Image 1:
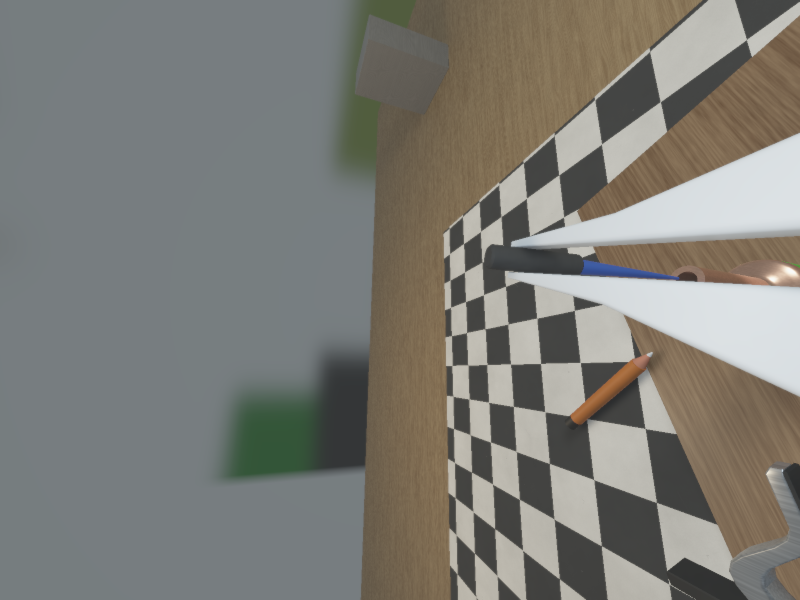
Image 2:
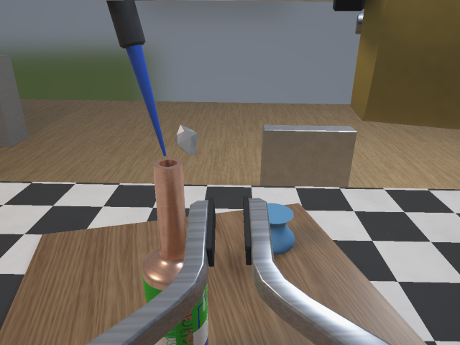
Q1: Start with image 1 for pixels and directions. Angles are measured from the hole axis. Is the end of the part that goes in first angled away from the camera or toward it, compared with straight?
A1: toward
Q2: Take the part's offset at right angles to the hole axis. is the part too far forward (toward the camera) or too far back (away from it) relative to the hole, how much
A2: too far back, 1.5 mm
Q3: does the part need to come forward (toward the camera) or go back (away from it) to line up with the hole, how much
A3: forward, 1.5 mm
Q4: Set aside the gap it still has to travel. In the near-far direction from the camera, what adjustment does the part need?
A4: Move it nearer the camera.
